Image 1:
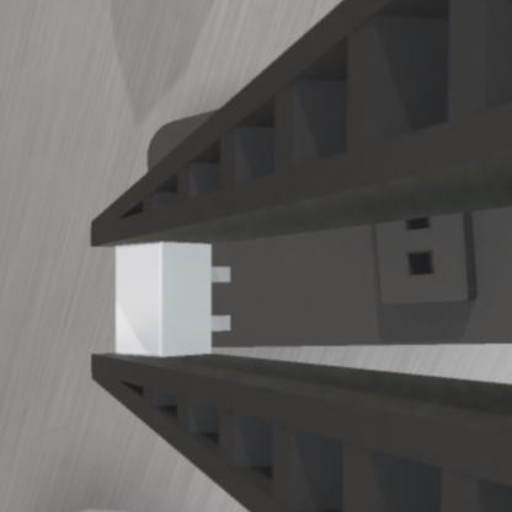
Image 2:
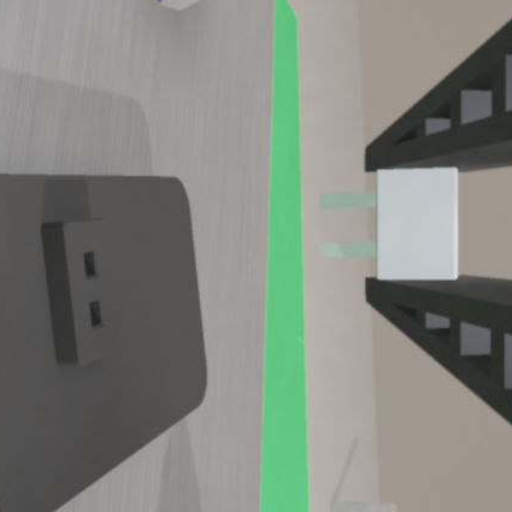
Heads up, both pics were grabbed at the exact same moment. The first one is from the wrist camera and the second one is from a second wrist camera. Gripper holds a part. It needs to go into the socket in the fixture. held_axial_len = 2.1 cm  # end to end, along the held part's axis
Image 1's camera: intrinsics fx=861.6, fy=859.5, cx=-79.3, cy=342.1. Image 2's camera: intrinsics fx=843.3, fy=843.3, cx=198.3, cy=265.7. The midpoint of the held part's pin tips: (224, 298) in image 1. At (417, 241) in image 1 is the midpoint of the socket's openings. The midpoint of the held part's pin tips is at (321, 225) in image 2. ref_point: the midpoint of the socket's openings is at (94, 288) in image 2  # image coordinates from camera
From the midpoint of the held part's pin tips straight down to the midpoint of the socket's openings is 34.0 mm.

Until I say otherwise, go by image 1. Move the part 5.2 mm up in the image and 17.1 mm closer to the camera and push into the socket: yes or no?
No. Tilt the part's rear end 5.0° down in the image and 3.0° closer to the camera, pivoting on its tip. Roll it 2.5° counterclockwise, as seen from its rear end. Then make that move, and slide it straight in.
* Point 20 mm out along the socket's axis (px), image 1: (363, 247)
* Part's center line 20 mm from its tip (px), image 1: (142, 299)
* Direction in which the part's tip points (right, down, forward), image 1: [0.82, -0.04, 0.57]
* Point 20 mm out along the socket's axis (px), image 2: (211, 279)
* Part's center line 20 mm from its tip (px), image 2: (448, 223)
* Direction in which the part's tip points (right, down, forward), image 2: [-0.96, 0.00, 0.29]
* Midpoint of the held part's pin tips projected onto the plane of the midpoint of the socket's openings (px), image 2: (134, 243)
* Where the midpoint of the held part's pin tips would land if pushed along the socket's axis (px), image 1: (325, 282)
